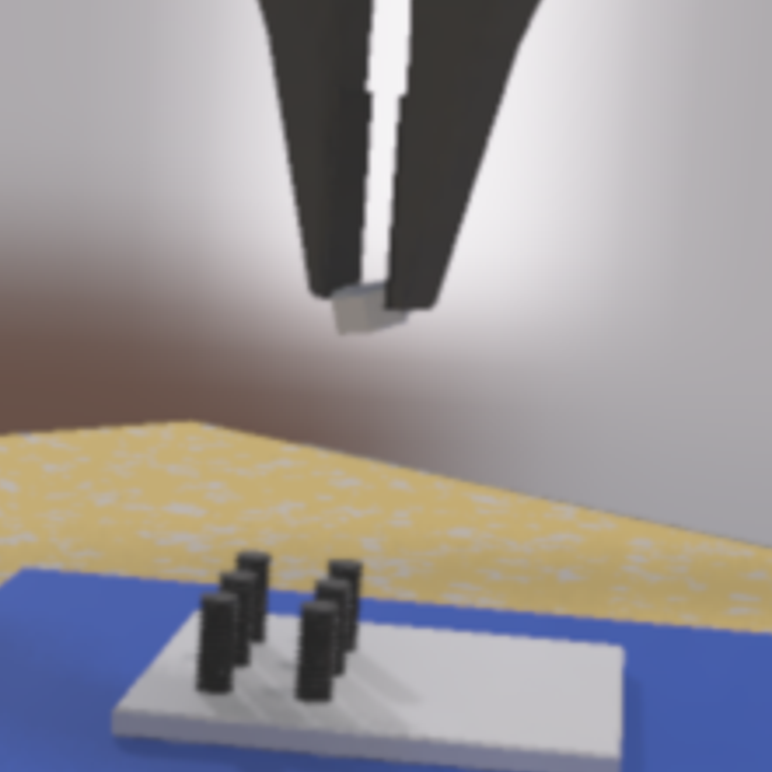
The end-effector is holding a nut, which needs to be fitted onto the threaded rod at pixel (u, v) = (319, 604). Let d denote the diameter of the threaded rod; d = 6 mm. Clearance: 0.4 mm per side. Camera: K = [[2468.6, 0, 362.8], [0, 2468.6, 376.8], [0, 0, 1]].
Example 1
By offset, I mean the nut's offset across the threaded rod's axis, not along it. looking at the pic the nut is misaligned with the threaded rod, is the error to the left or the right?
to the right
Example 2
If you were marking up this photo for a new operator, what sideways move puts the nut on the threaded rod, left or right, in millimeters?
Left, 5 mm
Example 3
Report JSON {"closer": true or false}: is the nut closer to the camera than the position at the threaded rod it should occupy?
{"closer": true}
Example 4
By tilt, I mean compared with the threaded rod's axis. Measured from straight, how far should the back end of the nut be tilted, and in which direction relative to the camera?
5°, away from the camera
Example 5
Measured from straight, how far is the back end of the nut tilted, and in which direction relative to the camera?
5°, toward the camera
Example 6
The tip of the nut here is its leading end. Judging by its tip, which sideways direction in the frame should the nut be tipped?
Left
